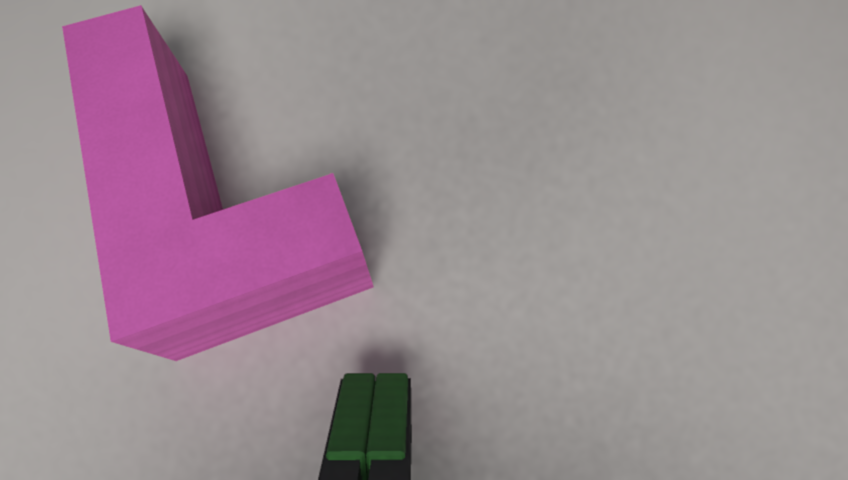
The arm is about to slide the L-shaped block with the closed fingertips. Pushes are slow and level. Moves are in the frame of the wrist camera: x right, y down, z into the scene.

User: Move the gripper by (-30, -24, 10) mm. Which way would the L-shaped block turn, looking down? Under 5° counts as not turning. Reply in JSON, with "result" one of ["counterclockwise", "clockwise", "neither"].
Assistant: {"result": "neither"}
